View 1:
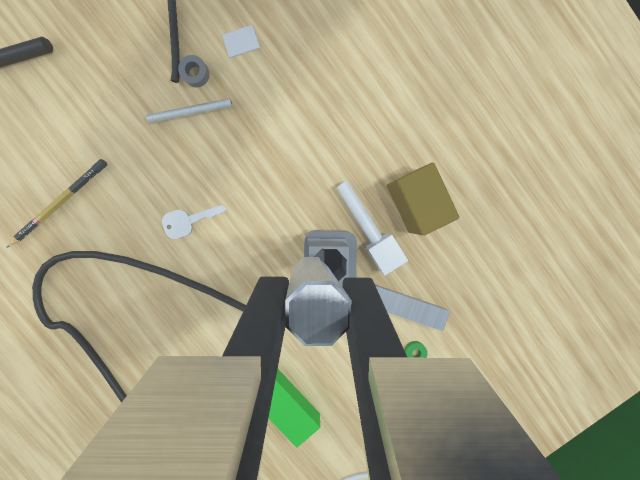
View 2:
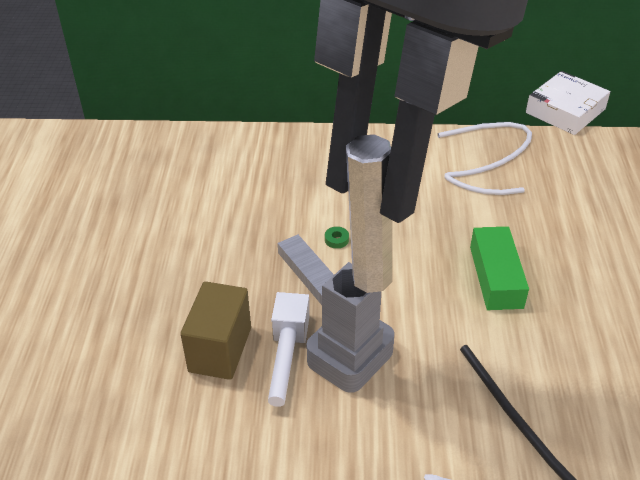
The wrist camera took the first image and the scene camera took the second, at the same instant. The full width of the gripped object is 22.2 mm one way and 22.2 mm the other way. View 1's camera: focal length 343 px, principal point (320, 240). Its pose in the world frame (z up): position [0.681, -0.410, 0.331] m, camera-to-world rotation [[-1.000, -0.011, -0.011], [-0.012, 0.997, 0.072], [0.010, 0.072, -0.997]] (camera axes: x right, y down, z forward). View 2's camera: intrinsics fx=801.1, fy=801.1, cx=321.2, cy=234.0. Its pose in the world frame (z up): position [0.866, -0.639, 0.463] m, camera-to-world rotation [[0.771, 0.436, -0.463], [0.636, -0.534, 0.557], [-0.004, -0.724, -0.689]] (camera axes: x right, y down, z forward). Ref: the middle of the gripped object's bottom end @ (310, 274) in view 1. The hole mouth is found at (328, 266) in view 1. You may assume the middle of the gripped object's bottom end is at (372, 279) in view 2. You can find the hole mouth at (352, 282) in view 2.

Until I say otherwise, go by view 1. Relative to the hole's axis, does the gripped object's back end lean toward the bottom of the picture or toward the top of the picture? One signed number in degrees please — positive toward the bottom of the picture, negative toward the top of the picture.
-2
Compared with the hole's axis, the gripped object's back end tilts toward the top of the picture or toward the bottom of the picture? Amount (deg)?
2° up
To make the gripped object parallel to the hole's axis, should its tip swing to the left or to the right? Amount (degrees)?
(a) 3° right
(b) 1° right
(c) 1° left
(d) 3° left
a
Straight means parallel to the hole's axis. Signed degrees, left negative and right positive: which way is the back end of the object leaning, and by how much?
+3°
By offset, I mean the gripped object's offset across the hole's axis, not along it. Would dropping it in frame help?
No
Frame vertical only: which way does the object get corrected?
Toward the top
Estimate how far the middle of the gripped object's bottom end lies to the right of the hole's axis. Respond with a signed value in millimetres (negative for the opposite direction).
-11.6
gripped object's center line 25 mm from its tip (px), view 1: (311, 281)
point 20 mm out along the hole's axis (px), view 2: (353, 259)
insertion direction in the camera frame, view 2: [0.00, 0.72, 0.69]
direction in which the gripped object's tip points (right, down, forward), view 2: [0.06, 0.72, 0.69]
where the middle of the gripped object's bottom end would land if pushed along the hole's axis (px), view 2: (372, 288)
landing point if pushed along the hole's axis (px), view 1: (310, 272)
